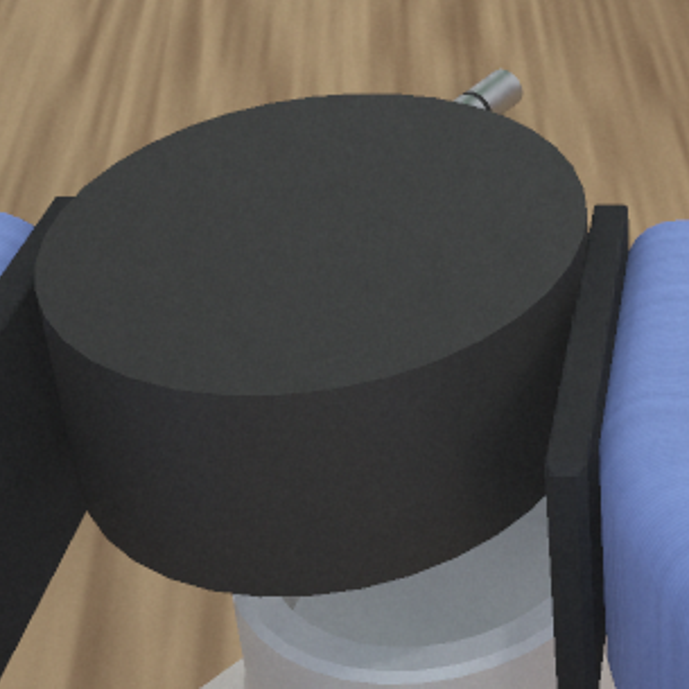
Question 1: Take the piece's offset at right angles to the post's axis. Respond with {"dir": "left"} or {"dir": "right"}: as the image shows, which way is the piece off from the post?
{"dir": "left"}
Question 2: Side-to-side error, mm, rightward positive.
-5 mm
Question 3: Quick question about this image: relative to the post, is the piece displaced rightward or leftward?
It's displaced leftward.
